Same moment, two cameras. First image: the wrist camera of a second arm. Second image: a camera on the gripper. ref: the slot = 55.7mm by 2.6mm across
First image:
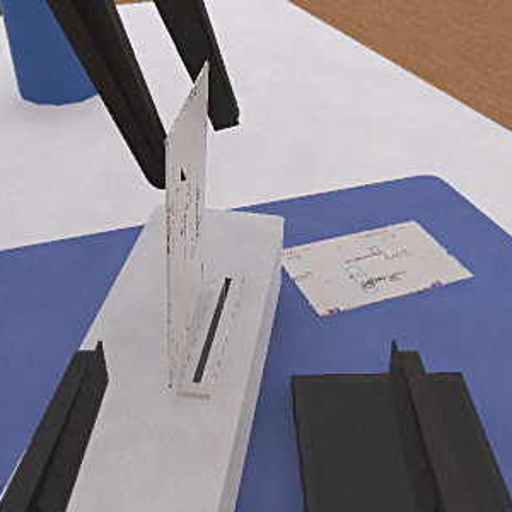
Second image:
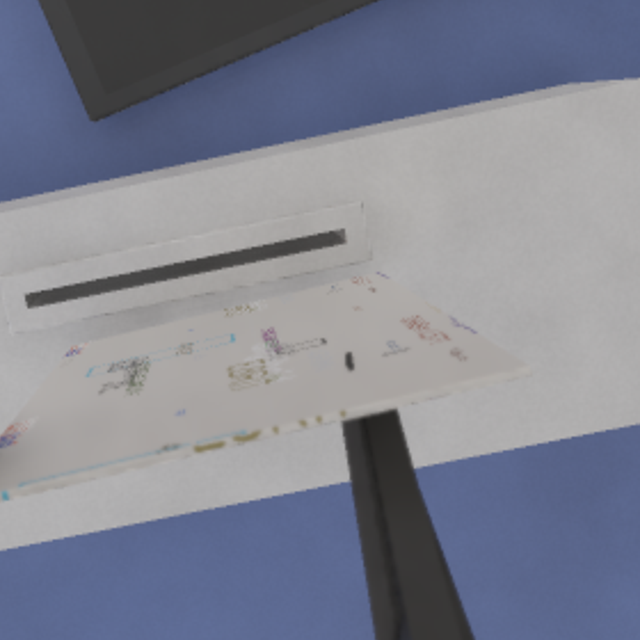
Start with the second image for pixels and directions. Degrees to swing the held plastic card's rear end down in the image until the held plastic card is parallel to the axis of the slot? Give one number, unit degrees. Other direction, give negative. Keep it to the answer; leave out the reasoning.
3.0
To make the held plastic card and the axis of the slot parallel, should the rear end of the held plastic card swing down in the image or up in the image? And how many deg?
down, 3.0°
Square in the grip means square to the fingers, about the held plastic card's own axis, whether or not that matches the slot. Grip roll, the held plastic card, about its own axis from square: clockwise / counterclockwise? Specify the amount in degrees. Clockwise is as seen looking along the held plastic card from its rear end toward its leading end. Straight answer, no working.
counterclockwise, 13.7°
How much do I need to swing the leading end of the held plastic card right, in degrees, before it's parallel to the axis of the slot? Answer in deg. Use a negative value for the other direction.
-0.8
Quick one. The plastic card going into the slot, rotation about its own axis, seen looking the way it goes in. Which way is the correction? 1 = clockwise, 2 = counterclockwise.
1
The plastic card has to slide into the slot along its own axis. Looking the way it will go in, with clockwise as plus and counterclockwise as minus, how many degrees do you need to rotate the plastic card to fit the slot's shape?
+2.1°
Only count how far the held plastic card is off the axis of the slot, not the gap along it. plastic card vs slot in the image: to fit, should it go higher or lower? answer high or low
high
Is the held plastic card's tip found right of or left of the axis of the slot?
right
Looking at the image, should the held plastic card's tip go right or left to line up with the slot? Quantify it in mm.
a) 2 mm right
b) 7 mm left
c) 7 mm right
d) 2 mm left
b
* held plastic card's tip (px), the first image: [186, 331]
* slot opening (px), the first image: [214, 325]
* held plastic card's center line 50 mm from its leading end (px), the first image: [188, 209]
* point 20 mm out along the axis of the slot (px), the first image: [212, 280]
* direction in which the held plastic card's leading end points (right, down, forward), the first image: [-0.08, 0.78, 0.62]
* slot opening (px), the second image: [185, 268]
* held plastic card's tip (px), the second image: [225, 311]
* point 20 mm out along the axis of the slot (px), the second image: [183, 288]
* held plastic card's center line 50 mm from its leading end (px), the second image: [229, 366]
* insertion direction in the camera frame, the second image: [0.01, -0.13, 0.99]
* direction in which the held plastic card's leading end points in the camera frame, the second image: [0.02, -0.08, 1.00]
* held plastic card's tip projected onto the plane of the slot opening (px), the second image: [225, 311]
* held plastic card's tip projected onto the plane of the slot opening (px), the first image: [186, 332]
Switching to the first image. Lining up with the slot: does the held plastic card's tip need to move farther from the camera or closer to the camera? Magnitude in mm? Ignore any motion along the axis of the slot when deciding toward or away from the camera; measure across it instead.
farther, 3 mm
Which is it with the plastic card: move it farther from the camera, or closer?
Move it farther from the camera, 3 mm.
